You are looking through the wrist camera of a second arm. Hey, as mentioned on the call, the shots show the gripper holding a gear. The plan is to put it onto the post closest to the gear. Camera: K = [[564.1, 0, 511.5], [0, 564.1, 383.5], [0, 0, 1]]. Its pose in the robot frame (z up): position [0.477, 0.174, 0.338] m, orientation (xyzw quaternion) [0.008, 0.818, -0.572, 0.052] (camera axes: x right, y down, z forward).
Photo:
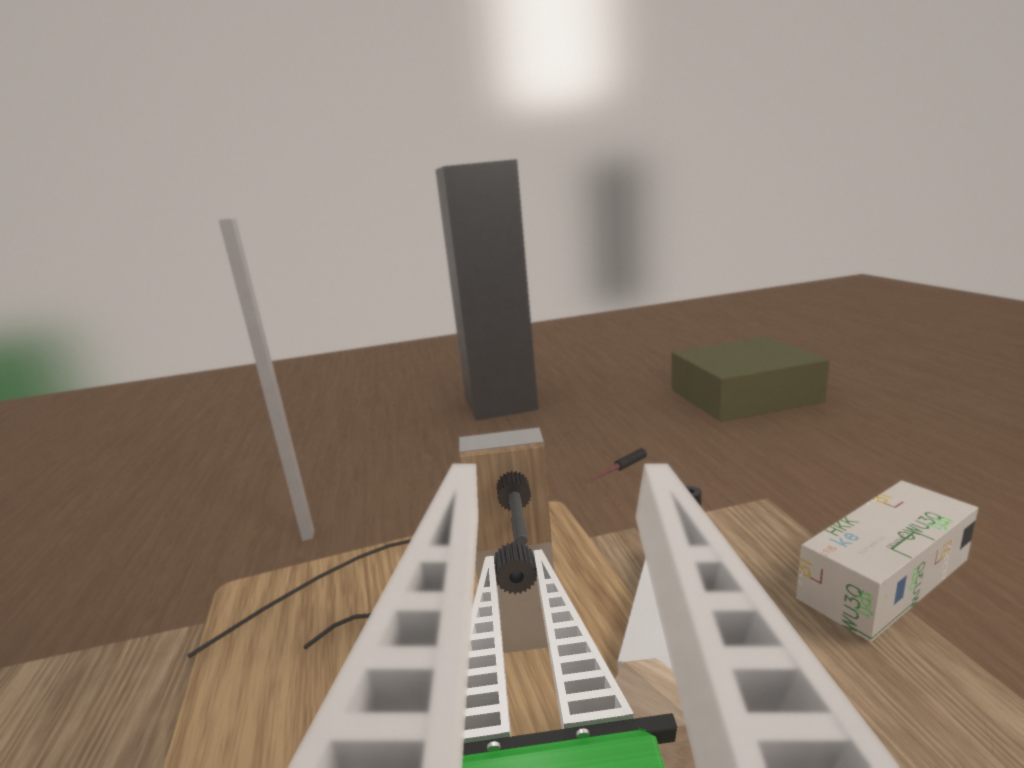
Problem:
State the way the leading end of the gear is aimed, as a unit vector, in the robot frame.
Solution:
[0.14, -0.99, 0.00]

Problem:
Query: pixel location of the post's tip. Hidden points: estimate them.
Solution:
(521, 540)

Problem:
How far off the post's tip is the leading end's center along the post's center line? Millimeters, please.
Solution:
15 mm

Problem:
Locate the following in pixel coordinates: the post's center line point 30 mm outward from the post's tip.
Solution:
(527, 575)

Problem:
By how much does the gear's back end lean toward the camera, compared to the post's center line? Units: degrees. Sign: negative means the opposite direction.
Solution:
0

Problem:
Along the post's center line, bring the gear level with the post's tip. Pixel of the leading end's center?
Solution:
(511, 542)

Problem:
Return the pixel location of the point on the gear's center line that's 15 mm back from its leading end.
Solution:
(516, 576)

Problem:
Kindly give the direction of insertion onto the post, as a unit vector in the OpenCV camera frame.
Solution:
[-0.08, -0.33, 0.94]

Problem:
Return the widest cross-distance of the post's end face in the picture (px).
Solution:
11 px

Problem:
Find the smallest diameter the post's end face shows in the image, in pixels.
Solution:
9 px

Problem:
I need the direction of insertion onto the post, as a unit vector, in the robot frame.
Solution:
[0.13, -0.99, 0.00]

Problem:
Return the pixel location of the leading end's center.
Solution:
(513, 558)

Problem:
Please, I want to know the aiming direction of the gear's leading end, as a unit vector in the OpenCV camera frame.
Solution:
[-0.10, -0.33, 0.94]
